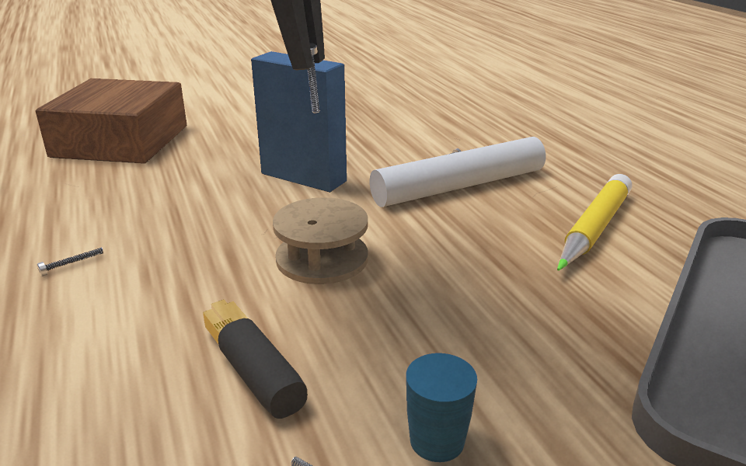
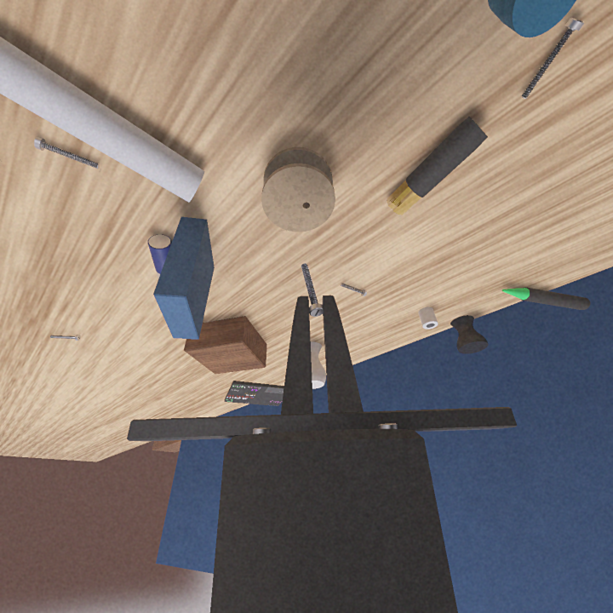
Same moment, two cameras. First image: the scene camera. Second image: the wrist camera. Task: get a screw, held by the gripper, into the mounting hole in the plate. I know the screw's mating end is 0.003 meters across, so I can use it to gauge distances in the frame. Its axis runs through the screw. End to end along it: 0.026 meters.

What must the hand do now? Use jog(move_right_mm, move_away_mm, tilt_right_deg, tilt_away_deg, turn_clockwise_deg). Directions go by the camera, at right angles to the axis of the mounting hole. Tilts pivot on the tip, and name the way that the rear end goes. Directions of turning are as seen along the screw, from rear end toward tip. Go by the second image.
jog(2.2, 2.8, -9, 1, 0)

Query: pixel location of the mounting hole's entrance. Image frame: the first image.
(312, 222)

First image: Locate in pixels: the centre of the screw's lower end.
(315, 111)

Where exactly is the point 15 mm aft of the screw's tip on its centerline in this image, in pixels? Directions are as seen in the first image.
(311, 74)

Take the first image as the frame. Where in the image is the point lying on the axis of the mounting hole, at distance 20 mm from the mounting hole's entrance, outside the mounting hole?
(309, 177)

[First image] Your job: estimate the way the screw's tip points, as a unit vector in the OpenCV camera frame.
[0.04, 0.78, 0.63]

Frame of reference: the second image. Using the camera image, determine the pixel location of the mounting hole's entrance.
(306, 205)

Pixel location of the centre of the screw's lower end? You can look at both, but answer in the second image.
(304, 265)

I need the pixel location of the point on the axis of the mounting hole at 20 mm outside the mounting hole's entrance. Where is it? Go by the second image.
(307, 229)

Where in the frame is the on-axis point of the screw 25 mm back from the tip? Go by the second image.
(316, 311)

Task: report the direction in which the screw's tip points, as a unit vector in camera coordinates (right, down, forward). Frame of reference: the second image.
[-0.19, -0.79, 0.59]

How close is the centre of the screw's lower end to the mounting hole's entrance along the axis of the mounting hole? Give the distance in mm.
47.0 mm

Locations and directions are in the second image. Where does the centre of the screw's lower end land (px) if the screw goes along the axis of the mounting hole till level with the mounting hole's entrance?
(302, 201)

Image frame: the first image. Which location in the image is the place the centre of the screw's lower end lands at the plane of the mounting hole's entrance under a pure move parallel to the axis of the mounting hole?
(320, 221)

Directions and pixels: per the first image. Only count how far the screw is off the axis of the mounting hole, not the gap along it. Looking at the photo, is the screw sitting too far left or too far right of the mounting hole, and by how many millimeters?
Too far right, 3.5 mm

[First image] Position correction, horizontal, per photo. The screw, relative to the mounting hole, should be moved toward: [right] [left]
Left
